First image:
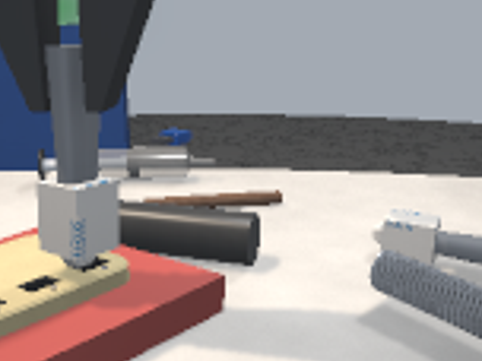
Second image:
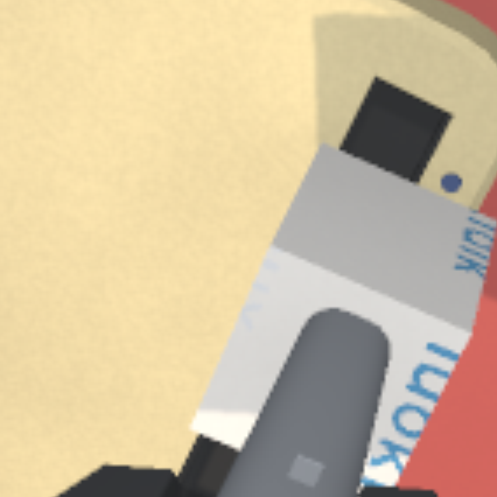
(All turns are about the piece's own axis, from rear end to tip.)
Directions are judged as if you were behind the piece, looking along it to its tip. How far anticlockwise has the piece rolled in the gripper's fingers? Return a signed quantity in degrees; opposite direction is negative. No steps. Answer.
-22.4
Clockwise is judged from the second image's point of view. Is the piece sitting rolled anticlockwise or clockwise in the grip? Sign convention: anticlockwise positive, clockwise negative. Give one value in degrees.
-22.4
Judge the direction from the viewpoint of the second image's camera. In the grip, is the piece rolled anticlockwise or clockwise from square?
Clockwise
